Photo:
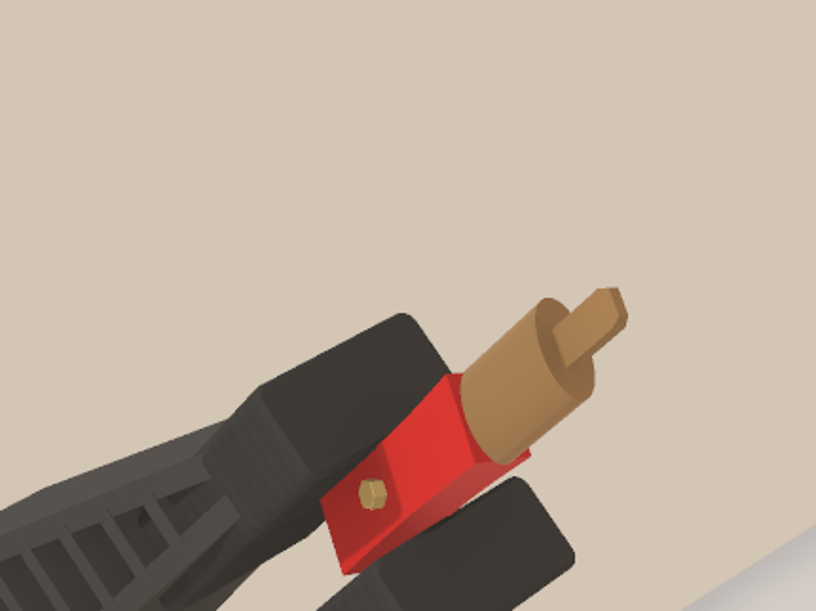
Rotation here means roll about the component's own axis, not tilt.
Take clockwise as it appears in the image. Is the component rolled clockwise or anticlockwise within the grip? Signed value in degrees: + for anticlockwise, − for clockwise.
-19.6
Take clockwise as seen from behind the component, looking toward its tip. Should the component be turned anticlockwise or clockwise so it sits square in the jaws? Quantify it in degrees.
Clockwise, 19.6°
